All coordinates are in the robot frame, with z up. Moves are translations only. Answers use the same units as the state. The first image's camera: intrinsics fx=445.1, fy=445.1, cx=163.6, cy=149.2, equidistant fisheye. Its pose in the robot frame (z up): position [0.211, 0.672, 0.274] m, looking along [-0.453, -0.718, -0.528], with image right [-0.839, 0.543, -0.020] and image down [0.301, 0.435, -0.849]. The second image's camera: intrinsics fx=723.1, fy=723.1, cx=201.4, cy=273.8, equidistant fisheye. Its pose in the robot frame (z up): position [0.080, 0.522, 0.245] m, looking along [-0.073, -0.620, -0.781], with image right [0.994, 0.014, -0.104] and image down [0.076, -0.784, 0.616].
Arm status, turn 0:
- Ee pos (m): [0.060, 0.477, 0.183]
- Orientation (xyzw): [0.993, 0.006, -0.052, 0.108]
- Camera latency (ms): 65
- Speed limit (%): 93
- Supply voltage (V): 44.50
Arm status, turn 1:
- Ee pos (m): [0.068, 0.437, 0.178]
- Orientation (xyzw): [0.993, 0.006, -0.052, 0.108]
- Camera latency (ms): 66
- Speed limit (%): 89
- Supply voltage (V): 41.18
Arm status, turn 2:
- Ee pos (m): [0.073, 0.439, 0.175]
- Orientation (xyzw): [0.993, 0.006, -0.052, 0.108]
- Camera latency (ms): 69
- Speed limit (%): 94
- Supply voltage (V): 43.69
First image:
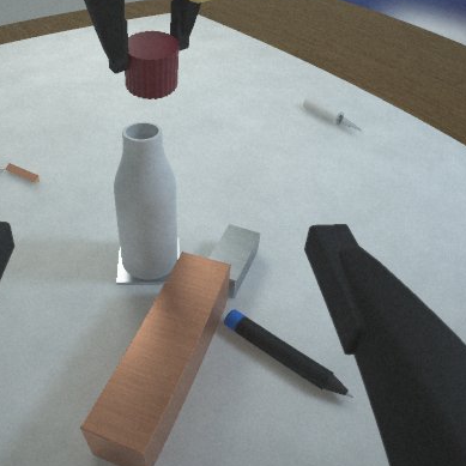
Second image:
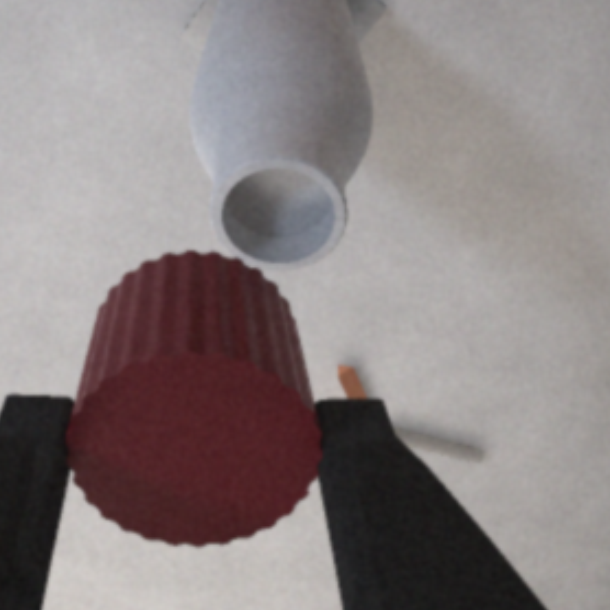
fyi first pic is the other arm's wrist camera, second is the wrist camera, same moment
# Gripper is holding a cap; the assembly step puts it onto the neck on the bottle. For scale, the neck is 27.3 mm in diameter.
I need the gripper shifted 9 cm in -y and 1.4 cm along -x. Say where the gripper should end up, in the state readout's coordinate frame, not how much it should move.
[0.059, 0.349, 0.175]
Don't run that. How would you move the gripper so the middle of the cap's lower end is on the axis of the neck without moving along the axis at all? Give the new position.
[0.086, 0.446, 0.175]
